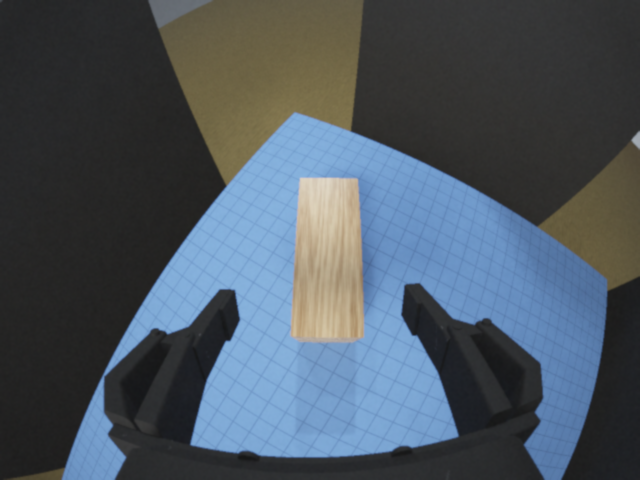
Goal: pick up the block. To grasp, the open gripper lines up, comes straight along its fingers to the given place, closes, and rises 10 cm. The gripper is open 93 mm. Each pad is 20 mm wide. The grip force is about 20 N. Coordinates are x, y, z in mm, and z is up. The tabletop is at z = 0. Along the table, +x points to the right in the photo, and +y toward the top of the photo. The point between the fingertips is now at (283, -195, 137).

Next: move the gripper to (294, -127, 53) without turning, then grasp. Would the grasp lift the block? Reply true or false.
true

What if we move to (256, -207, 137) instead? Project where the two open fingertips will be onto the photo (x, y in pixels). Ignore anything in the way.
(193, 323) and (356, 324)

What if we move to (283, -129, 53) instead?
(270, 252) and (370, 250)
